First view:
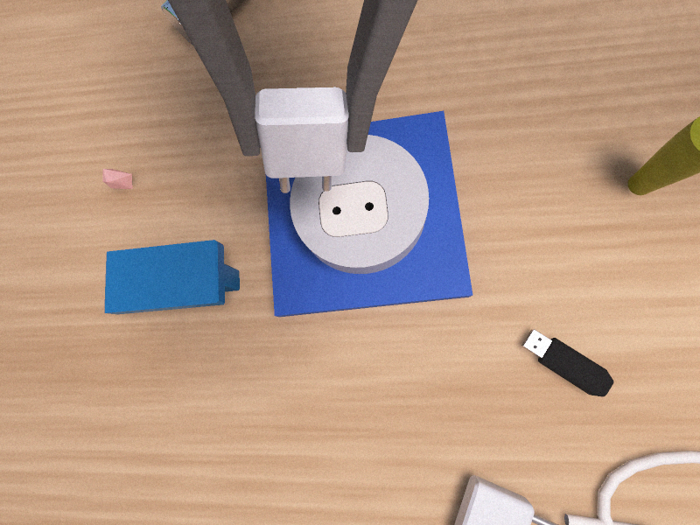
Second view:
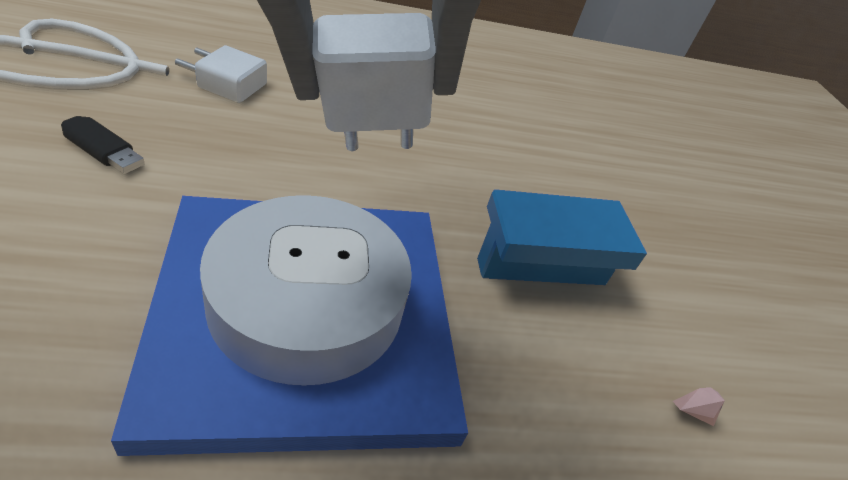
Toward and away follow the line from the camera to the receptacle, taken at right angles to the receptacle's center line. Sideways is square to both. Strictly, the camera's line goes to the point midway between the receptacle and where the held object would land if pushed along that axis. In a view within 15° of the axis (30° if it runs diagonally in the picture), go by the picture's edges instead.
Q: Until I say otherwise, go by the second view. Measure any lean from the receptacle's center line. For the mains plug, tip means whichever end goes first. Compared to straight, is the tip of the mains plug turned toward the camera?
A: No
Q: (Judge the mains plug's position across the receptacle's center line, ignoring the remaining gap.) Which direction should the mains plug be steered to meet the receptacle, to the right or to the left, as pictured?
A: It should be steered to the left.
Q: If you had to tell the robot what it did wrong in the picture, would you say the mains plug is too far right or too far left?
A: I'd say it's too far right.
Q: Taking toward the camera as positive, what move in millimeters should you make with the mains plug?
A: 6.8 mm
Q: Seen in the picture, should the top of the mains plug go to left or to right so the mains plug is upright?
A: right
